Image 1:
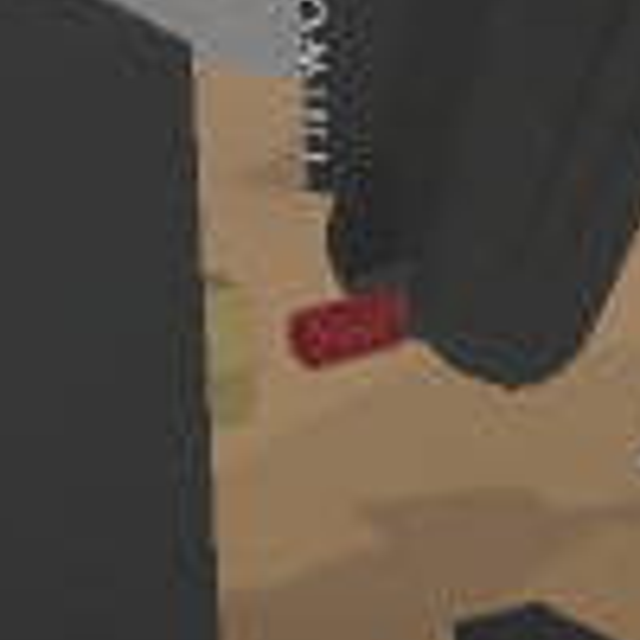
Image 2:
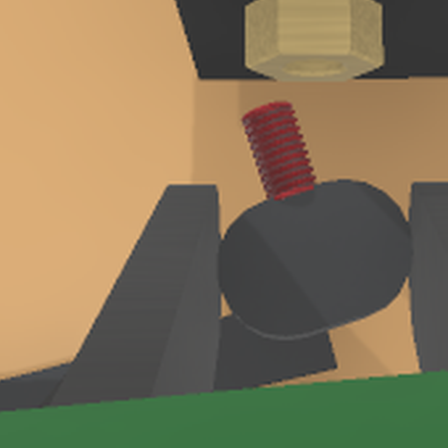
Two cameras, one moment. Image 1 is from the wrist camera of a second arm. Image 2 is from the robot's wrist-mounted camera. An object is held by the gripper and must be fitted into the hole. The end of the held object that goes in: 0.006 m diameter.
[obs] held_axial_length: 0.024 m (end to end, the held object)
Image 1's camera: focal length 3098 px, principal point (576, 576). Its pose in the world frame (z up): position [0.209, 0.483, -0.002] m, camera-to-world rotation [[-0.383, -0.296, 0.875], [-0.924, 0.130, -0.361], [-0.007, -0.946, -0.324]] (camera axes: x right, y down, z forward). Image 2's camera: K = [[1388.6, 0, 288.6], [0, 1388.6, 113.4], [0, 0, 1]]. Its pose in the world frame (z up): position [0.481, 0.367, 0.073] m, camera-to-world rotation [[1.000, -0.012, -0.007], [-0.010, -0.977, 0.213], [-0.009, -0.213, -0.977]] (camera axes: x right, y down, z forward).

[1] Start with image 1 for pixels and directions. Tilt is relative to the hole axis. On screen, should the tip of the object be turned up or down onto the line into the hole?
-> up
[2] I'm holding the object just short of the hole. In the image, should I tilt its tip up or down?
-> Up
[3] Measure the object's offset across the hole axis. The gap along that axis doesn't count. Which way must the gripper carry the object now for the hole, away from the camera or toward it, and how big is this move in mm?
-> Away from the camera, 5.4 mm.
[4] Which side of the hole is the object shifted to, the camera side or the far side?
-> The camera side, 5.4 mm.
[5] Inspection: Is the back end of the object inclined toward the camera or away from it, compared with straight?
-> The back end is inclined 15.8° away from the camera.
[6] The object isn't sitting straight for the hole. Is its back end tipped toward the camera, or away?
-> Away
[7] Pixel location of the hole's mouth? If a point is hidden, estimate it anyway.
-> (236, 346)
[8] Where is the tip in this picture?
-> (305, 340)
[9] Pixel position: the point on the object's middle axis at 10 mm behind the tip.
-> (391, 317)
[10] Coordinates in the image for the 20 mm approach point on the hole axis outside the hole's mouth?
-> (436, 325)
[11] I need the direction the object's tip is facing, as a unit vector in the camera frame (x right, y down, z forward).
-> [-0.77, 0.27, -0.58]
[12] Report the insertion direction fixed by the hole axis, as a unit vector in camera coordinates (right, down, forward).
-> [-0.92, 0.13, -0.36]
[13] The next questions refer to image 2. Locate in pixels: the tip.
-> (266, 111)
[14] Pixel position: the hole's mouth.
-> (314, 68)
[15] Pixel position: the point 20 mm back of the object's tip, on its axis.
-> (323, 285)
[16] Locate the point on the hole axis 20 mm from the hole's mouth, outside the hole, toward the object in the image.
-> (316, 249)
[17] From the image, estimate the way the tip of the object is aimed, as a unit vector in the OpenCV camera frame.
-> [-0.31, -0.92, 0.26]
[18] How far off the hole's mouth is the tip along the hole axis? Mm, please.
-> 5.1 mm
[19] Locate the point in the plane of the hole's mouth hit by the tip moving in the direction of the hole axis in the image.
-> (265, 65)
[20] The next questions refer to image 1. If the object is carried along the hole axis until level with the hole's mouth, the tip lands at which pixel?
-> (252, 346)
